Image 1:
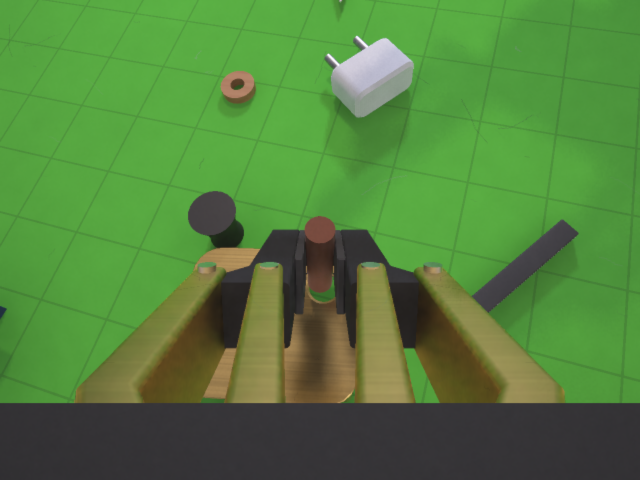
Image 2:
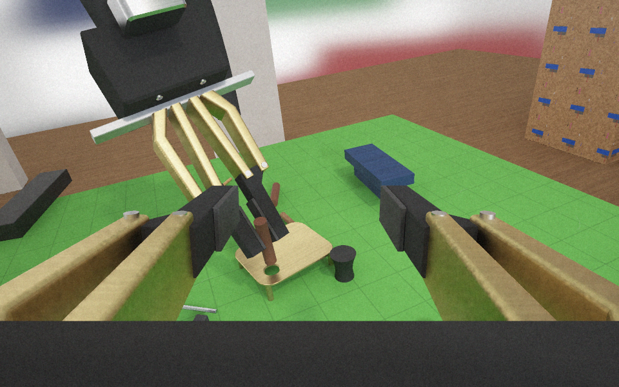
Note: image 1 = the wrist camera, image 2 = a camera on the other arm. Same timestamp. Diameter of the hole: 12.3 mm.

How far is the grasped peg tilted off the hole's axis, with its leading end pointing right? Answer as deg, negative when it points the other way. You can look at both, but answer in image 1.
-7
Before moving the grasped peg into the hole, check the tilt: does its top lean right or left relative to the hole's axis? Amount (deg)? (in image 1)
7° right
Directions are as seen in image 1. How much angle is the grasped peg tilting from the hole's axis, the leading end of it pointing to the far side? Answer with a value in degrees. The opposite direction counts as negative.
-3
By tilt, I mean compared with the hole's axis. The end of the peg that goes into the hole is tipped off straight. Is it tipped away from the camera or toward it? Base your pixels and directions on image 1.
toward
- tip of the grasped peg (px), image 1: (319, 281)
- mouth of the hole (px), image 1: (323, 286)
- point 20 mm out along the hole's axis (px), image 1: (318, 271)
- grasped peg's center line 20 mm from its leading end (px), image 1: (319, 259)
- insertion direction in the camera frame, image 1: [0.10, 0.38, 0.92]
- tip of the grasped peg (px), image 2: (270, 260)
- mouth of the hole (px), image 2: (271, 269)
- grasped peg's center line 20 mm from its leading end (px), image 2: (265, 243)
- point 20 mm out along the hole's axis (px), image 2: (267, 249)
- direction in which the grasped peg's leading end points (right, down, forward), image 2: [0.12, 0.79, 0.59]
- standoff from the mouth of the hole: 8 mm
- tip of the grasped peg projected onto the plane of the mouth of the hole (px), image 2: (272, 268)
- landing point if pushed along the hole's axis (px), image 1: (322, 287)
